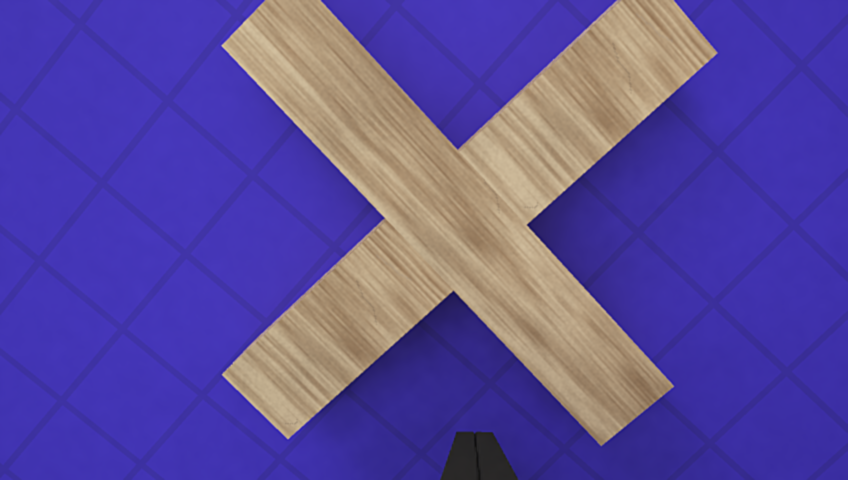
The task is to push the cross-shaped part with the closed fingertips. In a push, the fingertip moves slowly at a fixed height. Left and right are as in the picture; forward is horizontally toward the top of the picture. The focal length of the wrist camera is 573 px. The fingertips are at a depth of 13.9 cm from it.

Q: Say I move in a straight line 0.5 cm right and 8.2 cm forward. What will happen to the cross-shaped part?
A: It slides, and turns counterclockwise by about 30° (seen from above).
